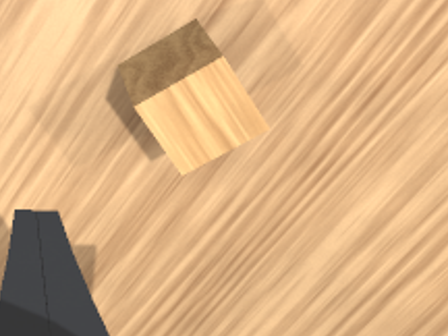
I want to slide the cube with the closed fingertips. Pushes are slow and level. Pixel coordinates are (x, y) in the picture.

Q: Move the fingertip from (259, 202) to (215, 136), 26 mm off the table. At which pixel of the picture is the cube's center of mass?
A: (189, 95)

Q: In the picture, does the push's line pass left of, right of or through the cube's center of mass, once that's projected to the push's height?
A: Through it

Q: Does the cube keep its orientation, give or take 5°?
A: Yes.
